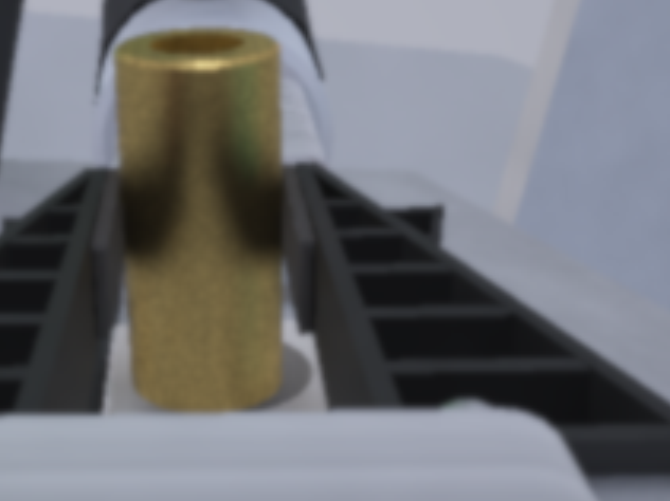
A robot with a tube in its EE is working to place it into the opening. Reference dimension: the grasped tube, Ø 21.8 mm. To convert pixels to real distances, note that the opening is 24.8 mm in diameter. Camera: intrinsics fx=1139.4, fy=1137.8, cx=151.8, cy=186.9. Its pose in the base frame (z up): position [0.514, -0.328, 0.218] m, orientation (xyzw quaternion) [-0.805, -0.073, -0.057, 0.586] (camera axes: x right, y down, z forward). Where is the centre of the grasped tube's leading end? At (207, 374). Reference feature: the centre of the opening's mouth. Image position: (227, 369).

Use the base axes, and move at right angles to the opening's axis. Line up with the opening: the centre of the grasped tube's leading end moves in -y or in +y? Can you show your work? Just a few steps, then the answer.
Move right ≈ 3.0 mm, along [0.98, 0.01, 0.21]
Move away from the camera ≈ 4.8 mm, along [-0.01, 1.00, 0.03]
y: 3.0 × 0.01 + 4.8 × 1.0 = 4.8 mm
So: +y
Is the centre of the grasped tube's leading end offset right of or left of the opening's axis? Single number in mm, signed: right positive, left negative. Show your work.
Leading end at (207, 374), opening at (227, 369)
Gap along the axis ≈ 1.9 mm
Pushed straight in, it lands at (207, 386)
Its miss has a component of 20.7 px left
Scale that way ≈ 6.89 px/mm
Offset = 20.7 / 6.89 = 3.0 mm
So: -3.0
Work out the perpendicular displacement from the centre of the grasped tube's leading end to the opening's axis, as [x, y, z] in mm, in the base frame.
[2.9, 4.8, 0.8]
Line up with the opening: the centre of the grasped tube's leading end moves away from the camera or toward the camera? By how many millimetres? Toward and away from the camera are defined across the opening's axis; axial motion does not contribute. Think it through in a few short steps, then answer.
Leading end at (207, 374), opening at (227, 369)
Gap along the axis ≈ 1.9 mm
Pushed straight in, it lands at (207, 386)
Its miss has a component of 16.1 px toward the camera
Scale that way ≈ 3.35 px/mm
Offset = 16.1 / 3.35 = 4.8 mm
So: 4.8 mm away
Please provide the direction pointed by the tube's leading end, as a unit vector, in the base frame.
[0.22, 0.04, -0.98]
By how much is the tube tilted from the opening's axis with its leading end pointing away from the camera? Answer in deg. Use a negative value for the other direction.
0
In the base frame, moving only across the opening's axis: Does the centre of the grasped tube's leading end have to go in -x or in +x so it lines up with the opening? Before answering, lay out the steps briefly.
Move right ≈ 3.0 mm, along [0.98, 0.01, 0.21]
Move away from the camera ≈ 4.8 mm, along [-0.01, 1.00, 0.03]
x: 3.0 × 0.98 + 4.8 × -0.01 = 2.9 mm
So: +x
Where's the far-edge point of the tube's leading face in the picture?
(206, 339)
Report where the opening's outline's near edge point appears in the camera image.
(229, 413)
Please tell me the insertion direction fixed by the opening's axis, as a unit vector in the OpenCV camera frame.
[0.04, 0.94, 0.33]
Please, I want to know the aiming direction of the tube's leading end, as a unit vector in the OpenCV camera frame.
[0.04, 0.94, 0.34]
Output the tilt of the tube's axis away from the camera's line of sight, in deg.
61
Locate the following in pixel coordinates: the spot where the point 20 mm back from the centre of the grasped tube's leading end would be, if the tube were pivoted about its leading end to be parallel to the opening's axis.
(203, 245)
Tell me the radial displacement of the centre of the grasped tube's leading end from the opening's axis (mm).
5.7
